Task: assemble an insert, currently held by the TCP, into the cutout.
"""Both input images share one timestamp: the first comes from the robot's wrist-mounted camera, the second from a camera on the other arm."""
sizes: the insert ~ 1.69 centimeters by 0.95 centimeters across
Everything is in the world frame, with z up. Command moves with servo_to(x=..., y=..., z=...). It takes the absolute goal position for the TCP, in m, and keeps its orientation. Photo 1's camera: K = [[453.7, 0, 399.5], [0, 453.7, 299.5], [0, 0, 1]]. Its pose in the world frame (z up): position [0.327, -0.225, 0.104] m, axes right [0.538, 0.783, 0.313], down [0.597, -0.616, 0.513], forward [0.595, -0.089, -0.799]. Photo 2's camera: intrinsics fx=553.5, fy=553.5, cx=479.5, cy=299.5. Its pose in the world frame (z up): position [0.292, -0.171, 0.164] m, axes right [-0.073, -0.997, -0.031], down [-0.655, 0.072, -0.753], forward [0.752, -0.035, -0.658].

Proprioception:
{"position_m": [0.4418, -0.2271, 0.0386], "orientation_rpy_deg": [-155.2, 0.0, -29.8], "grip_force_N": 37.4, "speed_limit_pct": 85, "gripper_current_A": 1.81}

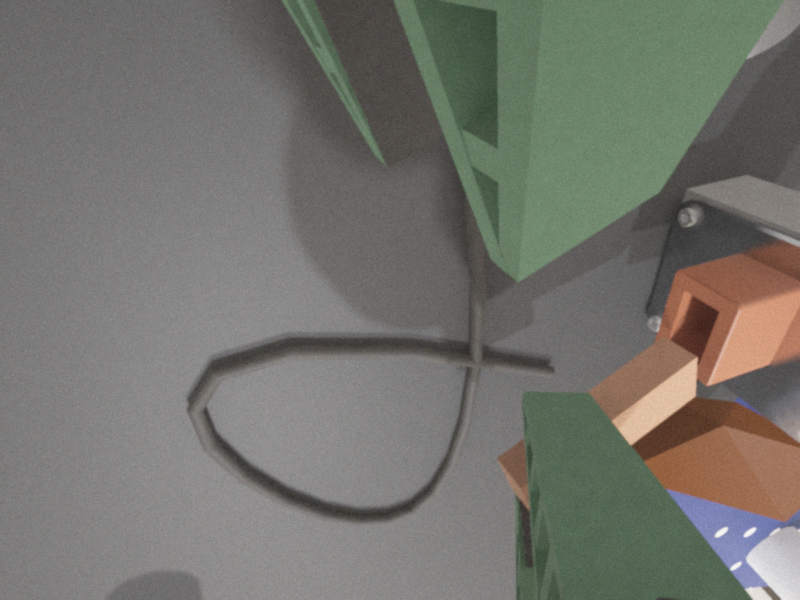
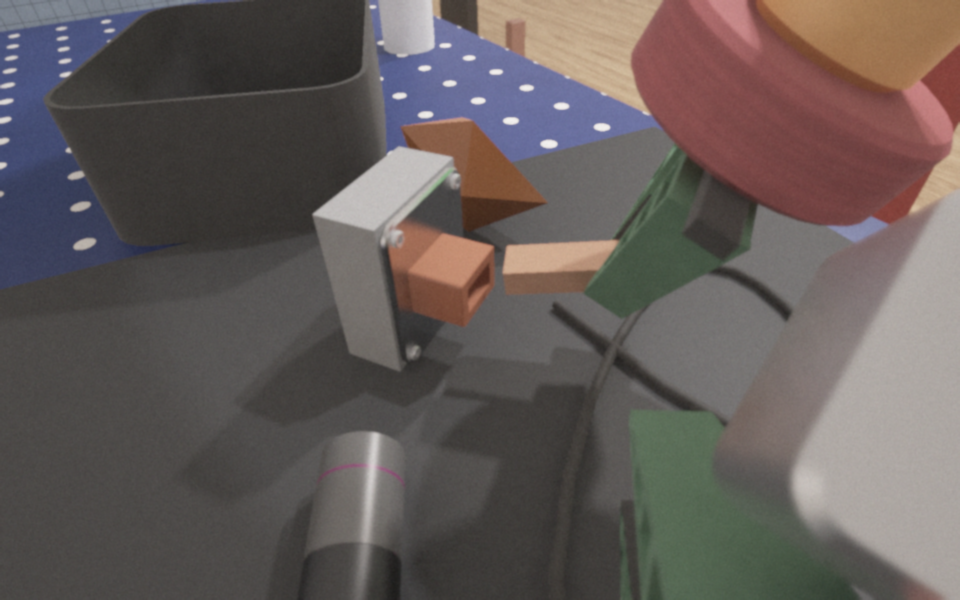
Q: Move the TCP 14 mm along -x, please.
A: servo_to(x=0.4278, y=-0.2271, z=0.0386)

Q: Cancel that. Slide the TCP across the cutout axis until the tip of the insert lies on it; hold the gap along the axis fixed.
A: servo_to(x=0.4368, y=-0.2242, z=0.0324)
